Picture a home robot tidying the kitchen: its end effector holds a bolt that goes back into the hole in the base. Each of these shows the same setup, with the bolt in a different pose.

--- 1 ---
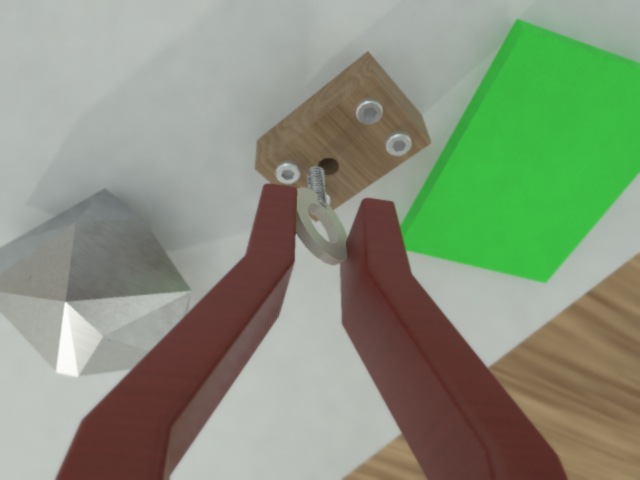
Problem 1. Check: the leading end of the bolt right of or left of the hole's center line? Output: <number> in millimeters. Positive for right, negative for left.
-3

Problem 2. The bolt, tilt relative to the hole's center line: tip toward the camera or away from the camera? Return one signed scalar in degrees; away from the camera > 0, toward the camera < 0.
0

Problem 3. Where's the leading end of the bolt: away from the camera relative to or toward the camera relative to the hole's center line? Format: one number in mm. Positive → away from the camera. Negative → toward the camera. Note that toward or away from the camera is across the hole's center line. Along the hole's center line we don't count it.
0

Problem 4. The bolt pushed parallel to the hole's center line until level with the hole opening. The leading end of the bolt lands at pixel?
(315, 167)

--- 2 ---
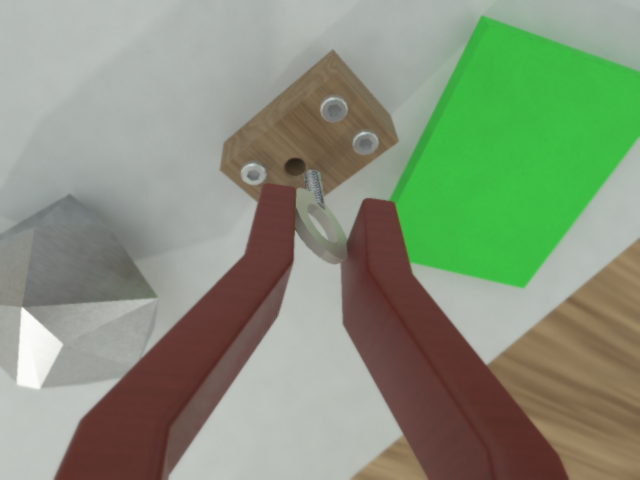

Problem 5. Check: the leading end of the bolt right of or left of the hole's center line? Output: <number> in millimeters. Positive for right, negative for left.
4

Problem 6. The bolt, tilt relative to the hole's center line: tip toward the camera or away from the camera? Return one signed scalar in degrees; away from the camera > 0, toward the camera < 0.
0

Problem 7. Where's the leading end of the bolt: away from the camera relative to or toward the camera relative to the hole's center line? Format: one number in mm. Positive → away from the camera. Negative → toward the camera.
2

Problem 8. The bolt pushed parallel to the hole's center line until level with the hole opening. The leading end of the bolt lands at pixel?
(312, 175)

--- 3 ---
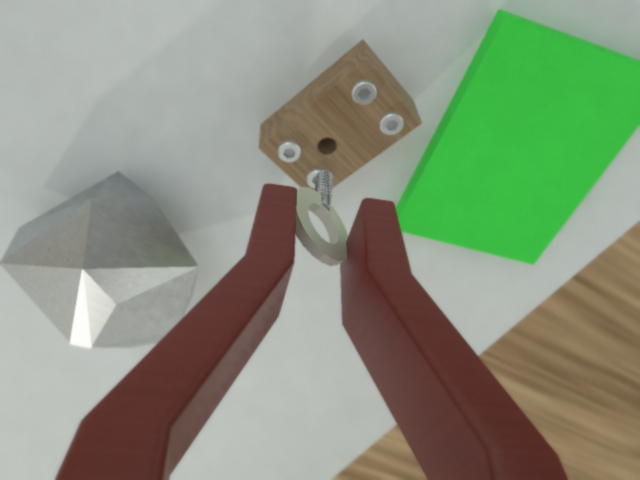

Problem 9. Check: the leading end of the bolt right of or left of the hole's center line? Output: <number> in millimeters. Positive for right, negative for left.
-1

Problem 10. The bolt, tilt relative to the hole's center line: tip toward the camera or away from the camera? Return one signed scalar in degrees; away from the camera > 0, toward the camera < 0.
1

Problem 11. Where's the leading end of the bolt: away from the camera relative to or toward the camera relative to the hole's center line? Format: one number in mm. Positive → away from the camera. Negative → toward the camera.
-1

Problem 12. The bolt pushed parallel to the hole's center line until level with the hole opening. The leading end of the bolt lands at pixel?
(321, 144)

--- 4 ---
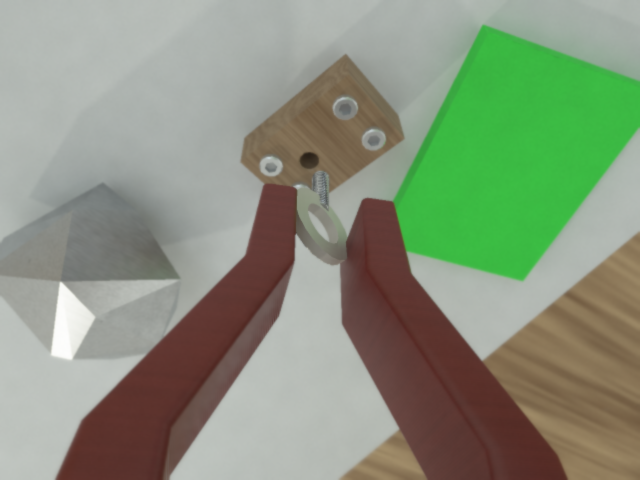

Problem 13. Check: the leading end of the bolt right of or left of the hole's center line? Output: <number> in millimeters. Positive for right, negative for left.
3

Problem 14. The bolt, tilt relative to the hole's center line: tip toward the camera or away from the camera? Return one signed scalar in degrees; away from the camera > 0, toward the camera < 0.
1

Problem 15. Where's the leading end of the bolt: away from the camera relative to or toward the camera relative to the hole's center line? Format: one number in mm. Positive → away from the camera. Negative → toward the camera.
-3

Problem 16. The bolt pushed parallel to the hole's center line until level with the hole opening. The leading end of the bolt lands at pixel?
(319, 152)

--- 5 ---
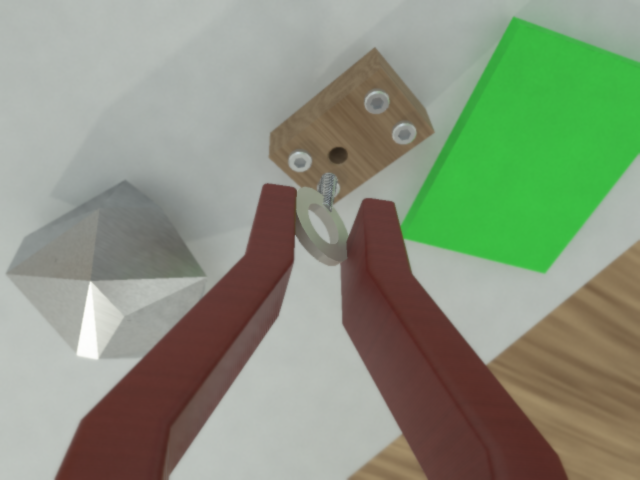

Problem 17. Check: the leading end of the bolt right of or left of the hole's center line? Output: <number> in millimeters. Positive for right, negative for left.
-3

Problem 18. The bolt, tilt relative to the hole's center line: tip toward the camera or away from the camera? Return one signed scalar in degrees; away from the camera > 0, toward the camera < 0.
4

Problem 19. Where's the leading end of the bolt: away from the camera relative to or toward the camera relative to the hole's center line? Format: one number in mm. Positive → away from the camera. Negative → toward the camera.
-1

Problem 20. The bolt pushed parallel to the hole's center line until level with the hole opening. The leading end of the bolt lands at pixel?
(326, 154)

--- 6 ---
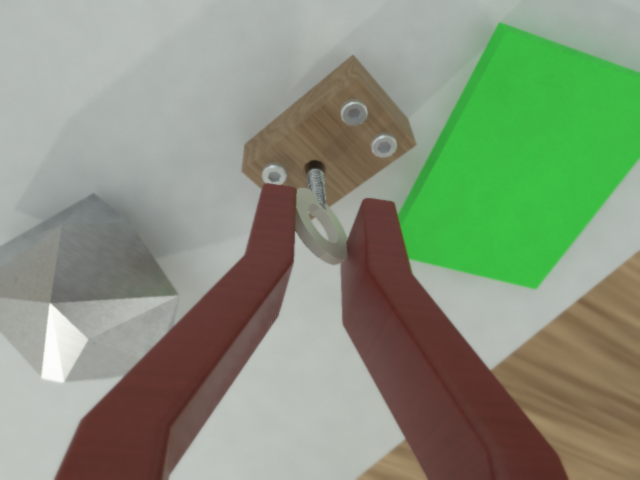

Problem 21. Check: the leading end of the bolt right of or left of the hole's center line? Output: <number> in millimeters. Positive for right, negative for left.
0

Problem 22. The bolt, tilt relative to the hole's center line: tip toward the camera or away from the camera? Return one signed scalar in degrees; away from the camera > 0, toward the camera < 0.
0

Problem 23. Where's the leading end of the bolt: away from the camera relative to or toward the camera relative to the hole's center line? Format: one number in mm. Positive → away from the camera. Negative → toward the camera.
0

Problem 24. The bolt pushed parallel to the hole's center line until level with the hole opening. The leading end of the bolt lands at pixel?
(315, 169)

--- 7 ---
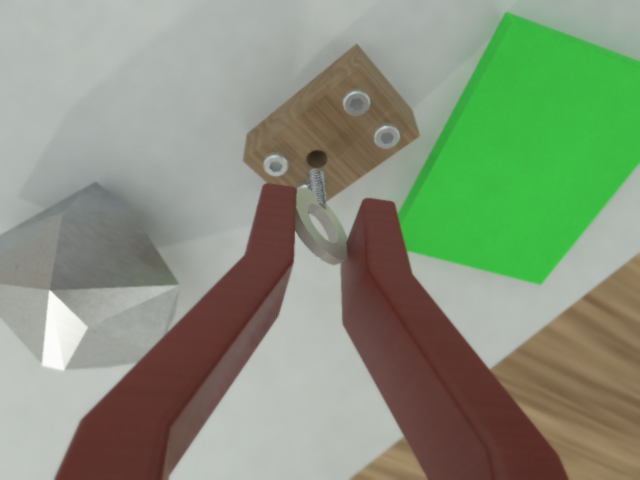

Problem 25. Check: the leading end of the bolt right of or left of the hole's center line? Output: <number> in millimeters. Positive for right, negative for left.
0

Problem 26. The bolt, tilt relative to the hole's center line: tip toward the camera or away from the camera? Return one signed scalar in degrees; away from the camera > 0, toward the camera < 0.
0

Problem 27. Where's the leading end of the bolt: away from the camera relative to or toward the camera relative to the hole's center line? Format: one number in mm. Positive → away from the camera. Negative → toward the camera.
2

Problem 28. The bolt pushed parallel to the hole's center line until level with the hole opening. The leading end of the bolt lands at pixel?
(315, 168)
